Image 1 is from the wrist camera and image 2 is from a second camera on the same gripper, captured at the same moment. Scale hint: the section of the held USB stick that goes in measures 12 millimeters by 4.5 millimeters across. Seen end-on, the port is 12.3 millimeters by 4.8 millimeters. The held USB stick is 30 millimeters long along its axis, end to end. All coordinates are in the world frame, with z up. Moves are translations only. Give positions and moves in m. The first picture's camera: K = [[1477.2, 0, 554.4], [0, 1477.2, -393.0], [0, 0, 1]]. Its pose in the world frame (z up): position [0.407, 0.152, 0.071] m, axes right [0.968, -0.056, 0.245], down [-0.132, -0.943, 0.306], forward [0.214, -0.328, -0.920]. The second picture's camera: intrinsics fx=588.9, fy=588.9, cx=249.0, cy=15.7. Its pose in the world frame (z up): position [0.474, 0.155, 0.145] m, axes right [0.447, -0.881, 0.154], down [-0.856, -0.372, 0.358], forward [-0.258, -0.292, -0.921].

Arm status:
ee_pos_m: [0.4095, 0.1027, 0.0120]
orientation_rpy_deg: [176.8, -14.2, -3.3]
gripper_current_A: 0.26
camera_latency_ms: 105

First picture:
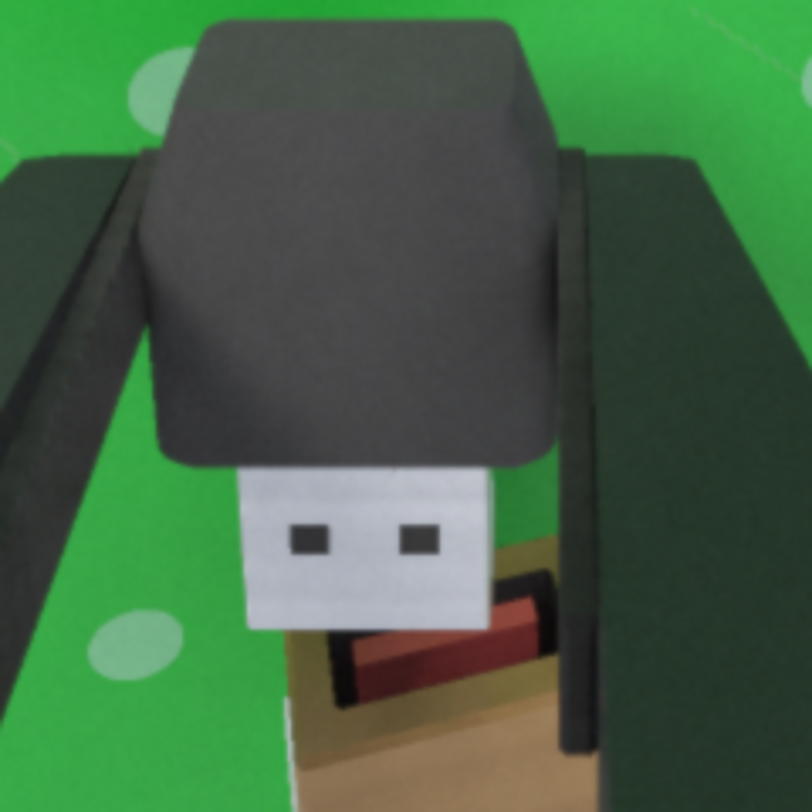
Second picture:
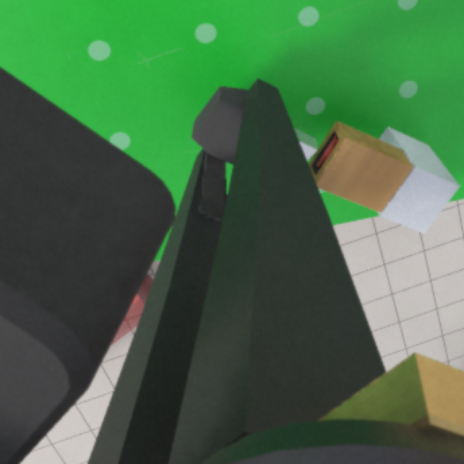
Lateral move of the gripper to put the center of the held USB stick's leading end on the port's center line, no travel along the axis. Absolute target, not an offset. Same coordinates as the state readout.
[0.4132, 0.1025, 0.0120]
